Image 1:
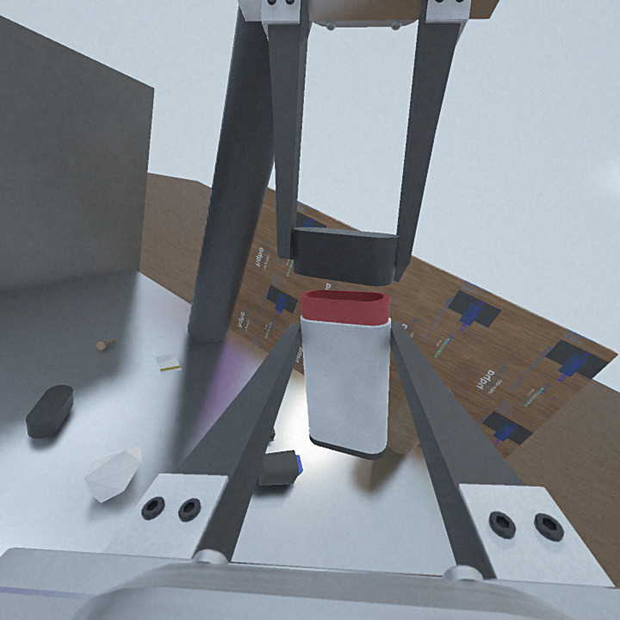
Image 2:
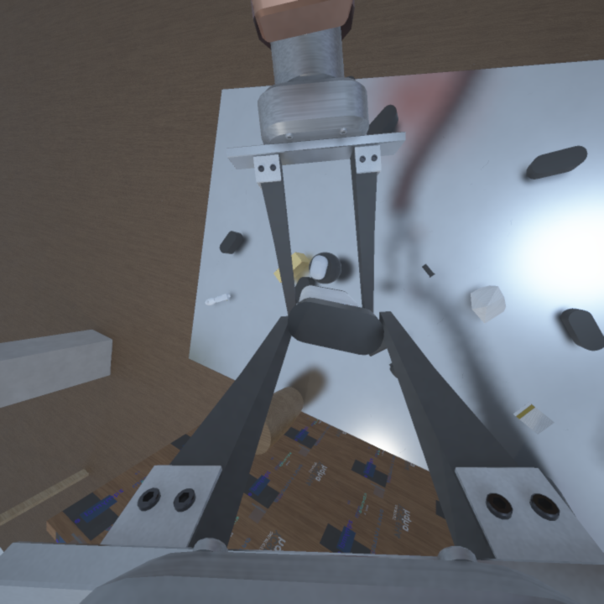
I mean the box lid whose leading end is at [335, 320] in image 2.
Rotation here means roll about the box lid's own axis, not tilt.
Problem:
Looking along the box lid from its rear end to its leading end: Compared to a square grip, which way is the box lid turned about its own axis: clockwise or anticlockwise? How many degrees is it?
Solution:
Clockwise, 15°
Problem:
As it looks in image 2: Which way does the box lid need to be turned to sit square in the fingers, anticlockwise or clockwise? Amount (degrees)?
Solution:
Anticlockwise, 15°
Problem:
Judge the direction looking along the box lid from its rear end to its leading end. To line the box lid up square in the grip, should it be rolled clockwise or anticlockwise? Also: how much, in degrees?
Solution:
Anticlockwise, 15°
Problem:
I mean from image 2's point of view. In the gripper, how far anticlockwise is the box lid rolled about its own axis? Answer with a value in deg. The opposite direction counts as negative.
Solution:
-15
